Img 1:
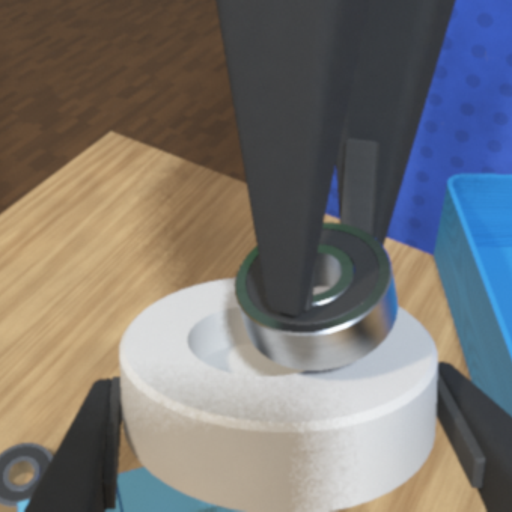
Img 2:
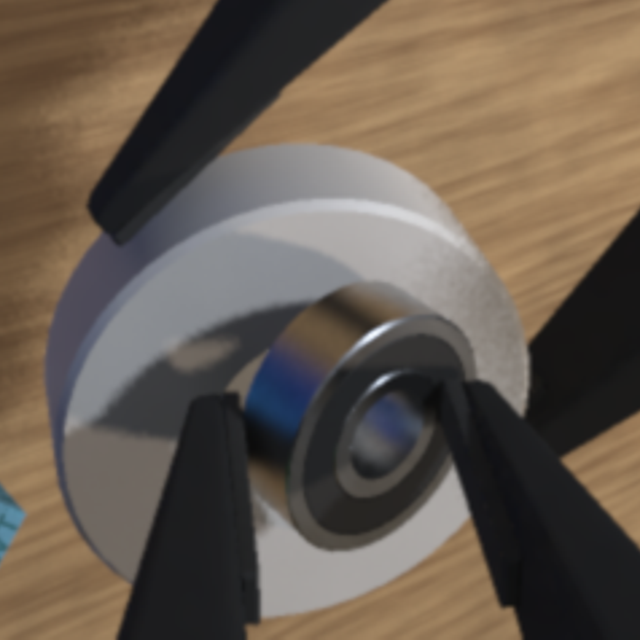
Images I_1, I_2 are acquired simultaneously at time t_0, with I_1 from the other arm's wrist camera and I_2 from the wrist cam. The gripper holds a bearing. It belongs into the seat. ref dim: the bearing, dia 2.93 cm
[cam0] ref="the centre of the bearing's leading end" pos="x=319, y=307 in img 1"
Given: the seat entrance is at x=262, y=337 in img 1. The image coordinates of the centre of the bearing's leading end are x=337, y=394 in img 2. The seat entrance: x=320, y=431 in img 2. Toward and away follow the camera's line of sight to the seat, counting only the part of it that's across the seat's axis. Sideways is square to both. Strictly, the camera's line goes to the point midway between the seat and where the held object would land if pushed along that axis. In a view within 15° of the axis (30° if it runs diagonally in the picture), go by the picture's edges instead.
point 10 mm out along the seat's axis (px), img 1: x=261, y=290
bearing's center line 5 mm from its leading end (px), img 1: x=315, y=288
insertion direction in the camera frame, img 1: [0.02, 0.99, 0.17]
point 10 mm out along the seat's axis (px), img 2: x=342, y=484
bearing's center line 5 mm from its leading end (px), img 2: x=365, y=416
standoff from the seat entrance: 9.2 mm
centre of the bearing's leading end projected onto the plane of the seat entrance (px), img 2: x=317, y=349
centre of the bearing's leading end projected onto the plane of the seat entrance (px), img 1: x=319, y=352
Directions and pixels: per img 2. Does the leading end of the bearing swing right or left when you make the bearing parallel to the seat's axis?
right
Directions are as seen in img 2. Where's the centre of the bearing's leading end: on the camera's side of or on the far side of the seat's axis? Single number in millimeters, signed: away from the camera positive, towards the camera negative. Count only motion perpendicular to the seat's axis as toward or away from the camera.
-11.9
